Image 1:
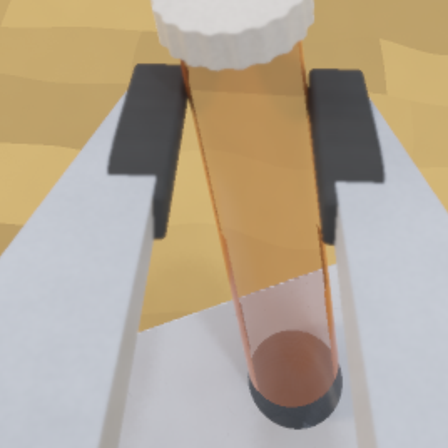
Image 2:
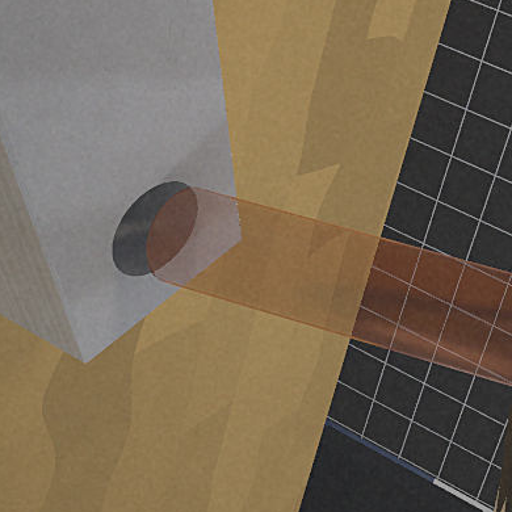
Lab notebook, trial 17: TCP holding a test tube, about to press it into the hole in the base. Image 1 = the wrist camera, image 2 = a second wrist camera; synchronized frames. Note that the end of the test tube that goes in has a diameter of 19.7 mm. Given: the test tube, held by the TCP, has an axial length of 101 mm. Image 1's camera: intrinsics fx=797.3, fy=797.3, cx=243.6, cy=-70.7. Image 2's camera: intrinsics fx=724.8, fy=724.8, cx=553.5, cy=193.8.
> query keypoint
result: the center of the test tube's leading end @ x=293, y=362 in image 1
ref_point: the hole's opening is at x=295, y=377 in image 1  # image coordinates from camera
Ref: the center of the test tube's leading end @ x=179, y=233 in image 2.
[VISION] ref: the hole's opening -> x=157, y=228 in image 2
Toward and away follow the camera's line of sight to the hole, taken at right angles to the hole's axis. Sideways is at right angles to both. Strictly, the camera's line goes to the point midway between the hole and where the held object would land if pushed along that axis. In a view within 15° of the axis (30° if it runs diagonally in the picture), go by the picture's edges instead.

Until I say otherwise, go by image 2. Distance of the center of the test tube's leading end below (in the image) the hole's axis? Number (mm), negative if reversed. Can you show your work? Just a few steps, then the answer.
Tip at x=179, y=233, hole at x=157, y=228
Gap along the axis ≈ 4.3 mm
Pushed straight in, it lands at x=162, y=224
Its miss has a component of 5.9 px toward the top of the picture
Scale that way ≈ 5.25 px/mm
Offset = 5.9 / 5.25 = 1.1 mm
Final answer: -1.1
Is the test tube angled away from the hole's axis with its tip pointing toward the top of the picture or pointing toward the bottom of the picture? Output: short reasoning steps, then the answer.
Tip at x=179, y=233
50 mm back along its center line: x=412, y=300
If it were straight, that would be at x=393, y=343
The difference has a component of 47.4 px toward the top of the picture
At about 5.52 px/mm, that's 47.4 / 5.52 = 8.6 mm
Its tail end leans asin(8.6 / 50) = 10° that way, so its tip points toward the bottom of the picture
Final answer: down
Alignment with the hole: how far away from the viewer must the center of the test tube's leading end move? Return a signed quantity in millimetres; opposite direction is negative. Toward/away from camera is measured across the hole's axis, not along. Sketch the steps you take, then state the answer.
Image 2: tip at x=179, y=233, hole at x=157, y=228
Image 1: tip at x=293, y=362, hole at x=295, y=377
Let g be the gap along the axis, d the offset away from image 2's camera, and s the offset downward in image 2
s ≈ -1.1 mm
In image 2 it looks 3.8 mm out along the axis: 0.81 g + 0.59 d = 3.8
In image 1 it looks 2.7 mm out along the axis: 0.41 g + 0.81 d - 0.41 s = 2.7
Solving: g = 4.2 mm, d = 0.6 mm
Final answer: -0.6
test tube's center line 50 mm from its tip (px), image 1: x=267, y=207
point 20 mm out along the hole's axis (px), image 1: x=300, y=331
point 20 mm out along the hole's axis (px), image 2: x=238, y=270
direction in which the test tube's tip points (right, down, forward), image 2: [-0.96, -0.24, 0.16]
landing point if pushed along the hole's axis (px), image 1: x=292, y=371
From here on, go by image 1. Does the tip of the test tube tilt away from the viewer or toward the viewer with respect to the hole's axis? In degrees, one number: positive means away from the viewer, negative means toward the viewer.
-4
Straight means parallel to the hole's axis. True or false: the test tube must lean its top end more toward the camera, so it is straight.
True
